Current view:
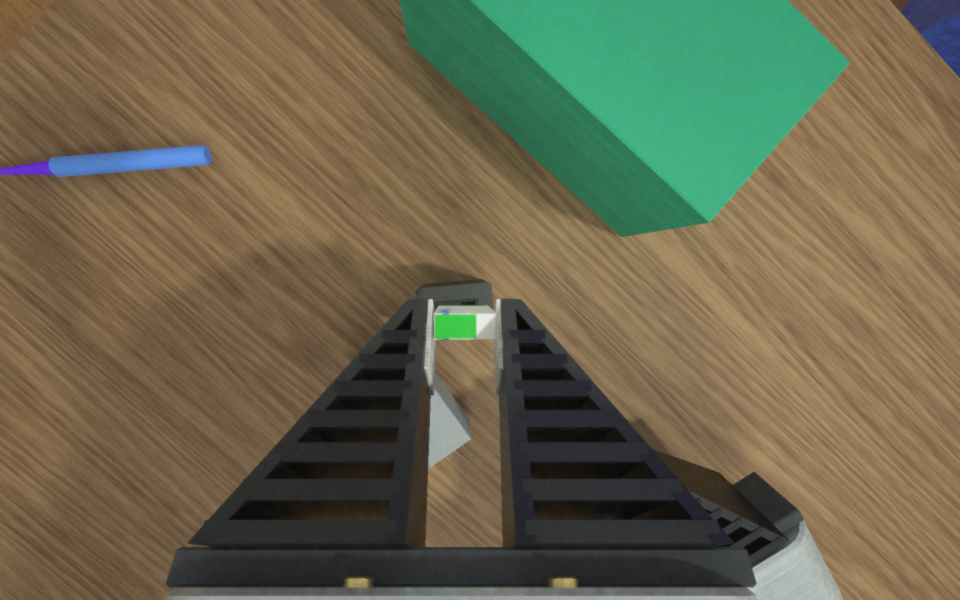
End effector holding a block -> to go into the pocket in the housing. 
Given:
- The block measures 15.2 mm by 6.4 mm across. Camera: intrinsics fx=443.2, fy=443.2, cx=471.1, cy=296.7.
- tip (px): (463, 315)
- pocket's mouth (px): (455, 312)
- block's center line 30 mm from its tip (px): (465, 326)
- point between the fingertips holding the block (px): (464, 316)
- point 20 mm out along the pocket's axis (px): (455, 318)
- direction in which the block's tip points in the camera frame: [-0.03, -0.04, 1.00]
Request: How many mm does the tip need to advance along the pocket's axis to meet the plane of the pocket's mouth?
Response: Can't tell exactly when looking along the axis: roughly 30 to 49 mm. A side view would settle it.
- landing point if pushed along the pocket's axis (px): (461, 304)
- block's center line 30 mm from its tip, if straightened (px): (465, 329)
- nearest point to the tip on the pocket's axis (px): (455, 324)
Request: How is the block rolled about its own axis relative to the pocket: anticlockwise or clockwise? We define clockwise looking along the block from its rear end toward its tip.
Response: clockwise
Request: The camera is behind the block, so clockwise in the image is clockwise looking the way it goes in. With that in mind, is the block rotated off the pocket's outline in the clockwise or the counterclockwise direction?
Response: It's rotated off in the clockwise direction.
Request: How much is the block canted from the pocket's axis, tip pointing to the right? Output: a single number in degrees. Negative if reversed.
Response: 0
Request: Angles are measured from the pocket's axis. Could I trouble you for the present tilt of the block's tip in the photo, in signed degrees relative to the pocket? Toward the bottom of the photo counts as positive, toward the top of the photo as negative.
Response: +2°
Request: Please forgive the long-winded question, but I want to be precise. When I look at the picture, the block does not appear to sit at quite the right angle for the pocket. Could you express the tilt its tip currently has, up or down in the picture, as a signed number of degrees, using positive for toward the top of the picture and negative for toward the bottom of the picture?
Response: -2°
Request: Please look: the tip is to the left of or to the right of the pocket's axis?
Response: right
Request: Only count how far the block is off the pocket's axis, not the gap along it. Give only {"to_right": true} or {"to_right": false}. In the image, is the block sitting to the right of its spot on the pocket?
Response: {"to_right": true}
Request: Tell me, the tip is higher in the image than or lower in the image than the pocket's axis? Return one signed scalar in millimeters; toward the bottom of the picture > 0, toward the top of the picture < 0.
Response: -2.9
